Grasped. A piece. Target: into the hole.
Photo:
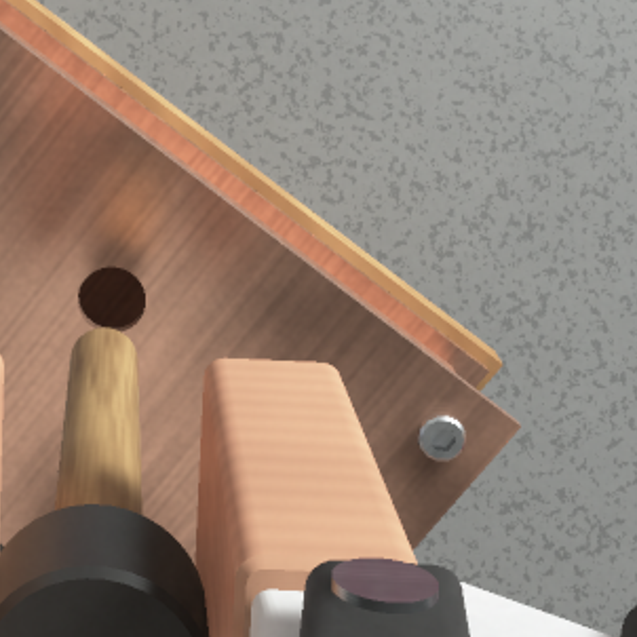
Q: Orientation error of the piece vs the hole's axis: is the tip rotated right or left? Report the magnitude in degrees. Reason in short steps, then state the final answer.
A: Tip at (104, 360)
50 mm back along its center line: (94, 608)
If it were straight, that would be at (71, 620)
The difference has a component of 21.8 px right
At about 16.79 px/mm, that's 21.8 / 16.79 = 1.3 mm
Its tail end leans asin(1.3 / 50) = 1° that way, so its tip points left
Final answer: left, 1°

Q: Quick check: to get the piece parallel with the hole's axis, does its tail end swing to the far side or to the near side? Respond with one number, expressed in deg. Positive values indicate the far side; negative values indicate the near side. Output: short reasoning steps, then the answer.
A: Tip at (104, 360)
50 mm back along its center line: (94, 608)
If it were straight, that would be at (71, 620)
The difference has a component of 14.8 px to the near side
At about 15.68 px/mm, that's 14.8 / 15.68 = 0.9 mm
Its tail end leans asin(0.9 / 50) = 1° that way, so its tip points to the far side
Final answer: 1

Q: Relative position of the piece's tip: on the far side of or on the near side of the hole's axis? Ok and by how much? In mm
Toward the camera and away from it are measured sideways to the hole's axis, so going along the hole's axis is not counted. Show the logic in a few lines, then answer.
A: Tip at (104, 360), hole at (111, 300)
Gap along the axis ≈ 17.2 mm
Pushed straight in, it lands at (110, 306)
Its miss has a component of 6.1 px to the far side
Scale that way ≈ 9.8 px/mm
Offset = 6.1 / 9.8 = 0.6 mm
Final answer: far side, 0.6 mm
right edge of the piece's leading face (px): (137, 364)
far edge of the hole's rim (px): (107, 332)
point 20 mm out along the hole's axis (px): (103, 363)
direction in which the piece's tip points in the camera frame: [0.06, -0.14, 0.99]
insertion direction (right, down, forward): [0.09, -0.15, 0.98]
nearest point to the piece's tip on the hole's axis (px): (104, 353)
